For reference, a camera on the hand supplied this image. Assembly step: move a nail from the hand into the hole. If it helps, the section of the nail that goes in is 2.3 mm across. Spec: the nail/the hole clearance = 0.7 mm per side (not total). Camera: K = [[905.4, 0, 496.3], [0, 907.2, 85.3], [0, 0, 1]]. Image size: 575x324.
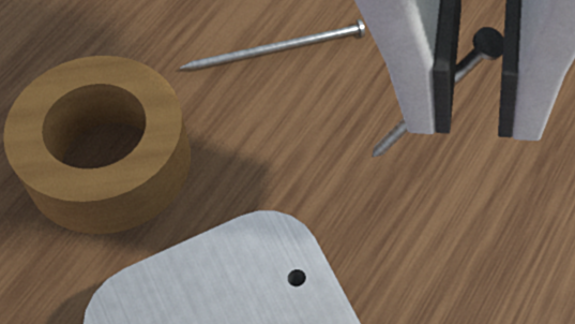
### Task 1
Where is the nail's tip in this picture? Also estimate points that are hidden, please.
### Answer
(372, 156)
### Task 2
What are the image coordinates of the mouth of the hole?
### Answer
(296, 277)
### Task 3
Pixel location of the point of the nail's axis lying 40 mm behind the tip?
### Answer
(465, 66)
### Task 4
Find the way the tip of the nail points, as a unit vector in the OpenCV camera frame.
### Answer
[-0.47, 0.41, 0.78]
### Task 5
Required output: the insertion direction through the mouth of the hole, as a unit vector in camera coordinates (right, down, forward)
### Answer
[-0.17, 0.52, 0.84]
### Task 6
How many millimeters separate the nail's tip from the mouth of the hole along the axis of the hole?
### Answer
29 mm
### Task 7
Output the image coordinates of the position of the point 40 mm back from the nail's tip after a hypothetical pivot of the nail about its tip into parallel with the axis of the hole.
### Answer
(386, 37)
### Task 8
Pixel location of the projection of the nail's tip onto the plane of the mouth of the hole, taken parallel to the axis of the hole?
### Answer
(365, 216)
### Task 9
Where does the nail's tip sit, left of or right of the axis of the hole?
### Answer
right
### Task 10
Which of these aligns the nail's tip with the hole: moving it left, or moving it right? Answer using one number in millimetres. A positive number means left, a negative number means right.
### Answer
14
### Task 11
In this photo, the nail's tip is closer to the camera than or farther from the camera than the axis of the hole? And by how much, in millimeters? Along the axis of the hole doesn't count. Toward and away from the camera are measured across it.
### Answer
farther, 14 mm
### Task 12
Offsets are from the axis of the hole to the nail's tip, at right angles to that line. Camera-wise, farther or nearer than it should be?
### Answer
Farther
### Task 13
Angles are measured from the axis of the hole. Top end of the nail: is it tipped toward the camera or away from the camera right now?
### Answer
toward
